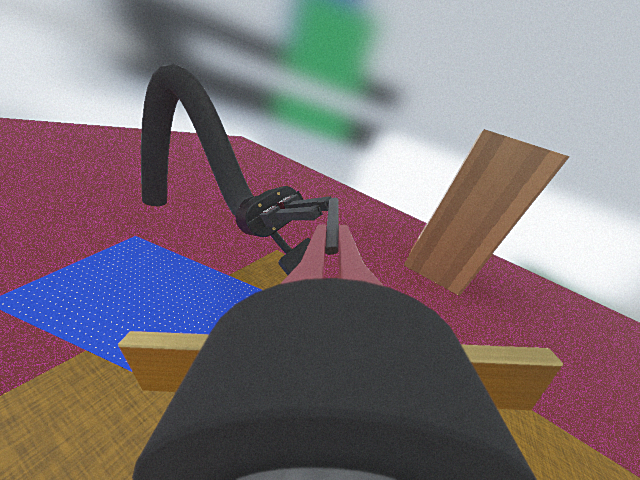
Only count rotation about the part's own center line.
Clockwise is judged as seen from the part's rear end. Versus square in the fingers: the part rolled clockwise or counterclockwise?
counterclockwise

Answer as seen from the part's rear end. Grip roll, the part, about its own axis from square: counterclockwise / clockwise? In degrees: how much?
counterclockwise, 13°

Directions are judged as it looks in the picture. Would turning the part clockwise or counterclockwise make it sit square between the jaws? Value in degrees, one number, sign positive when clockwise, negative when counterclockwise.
+13
